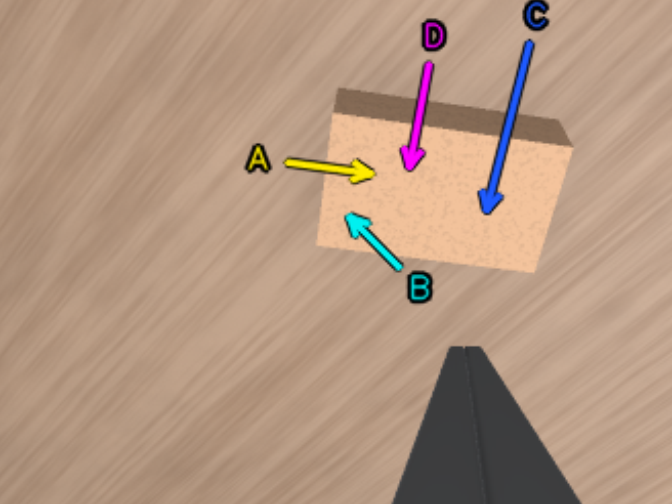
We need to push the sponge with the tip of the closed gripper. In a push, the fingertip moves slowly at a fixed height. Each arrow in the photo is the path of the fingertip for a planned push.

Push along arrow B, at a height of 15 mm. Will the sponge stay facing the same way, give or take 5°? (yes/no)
no
